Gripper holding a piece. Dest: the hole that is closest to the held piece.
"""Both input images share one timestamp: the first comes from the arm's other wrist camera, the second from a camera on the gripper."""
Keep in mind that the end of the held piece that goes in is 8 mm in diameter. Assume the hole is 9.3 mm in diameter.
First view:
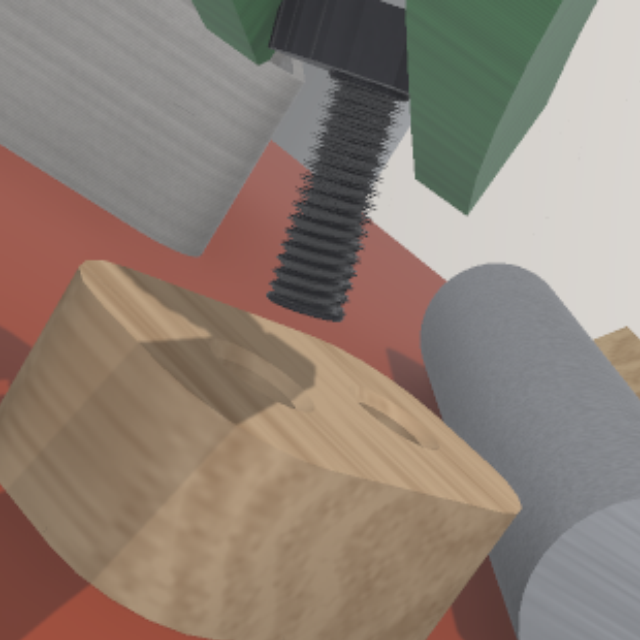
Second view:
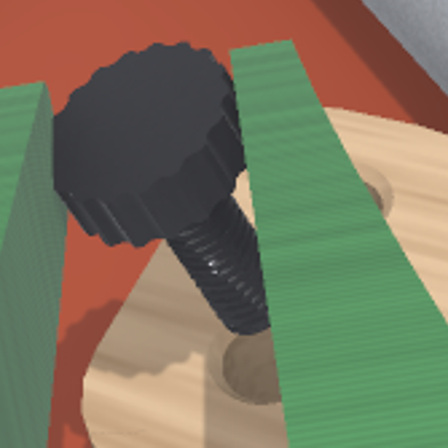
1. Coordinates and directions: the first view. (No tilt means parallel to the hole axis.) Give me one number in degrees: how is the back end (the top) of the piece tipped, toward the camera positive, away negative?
-3°
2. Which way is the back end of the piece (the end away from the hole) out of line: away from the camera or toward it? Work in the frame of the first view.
Away from the camera
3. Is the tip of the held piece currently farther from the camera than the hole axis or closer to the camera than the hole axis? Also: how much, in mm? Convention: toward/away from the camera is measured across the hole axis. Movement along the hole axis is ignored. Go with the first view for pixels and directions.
0.1 mm closer
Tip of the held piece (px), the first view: (304, 309)
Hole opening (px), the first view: (262, 375)
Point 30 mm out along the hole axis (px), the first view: (434, 104)
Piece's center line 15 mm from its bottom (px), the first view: (349, 152)
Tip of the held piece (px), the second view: (255, 302)
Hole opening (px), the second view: (264, 353)
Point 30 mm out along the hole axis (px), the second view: (223, 137)
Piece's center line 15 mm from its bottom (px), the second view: (191, 206)
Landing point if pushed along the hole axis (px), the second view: (265, 354)
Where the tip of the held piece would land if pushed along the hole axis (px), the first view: (262, 375)
